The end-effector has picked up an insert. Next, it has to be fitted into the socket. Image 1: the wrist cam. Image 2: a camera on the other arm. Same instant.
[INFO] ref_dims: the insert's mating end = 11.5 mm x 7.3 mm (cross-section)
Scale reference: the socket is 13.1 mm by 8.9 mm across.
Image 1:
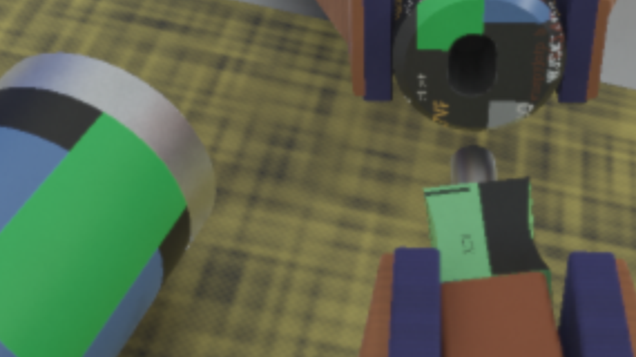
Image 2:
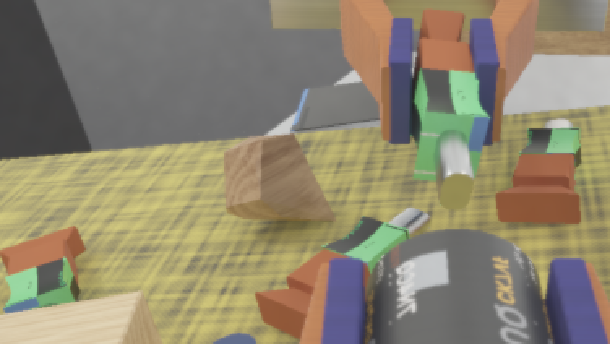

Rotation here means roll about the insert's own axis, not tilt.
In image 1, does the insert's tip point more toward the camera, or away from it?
away
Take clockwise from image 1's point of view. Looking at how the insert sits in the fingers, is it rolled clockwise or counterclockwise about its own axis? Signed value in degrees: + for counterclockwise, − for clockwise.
8
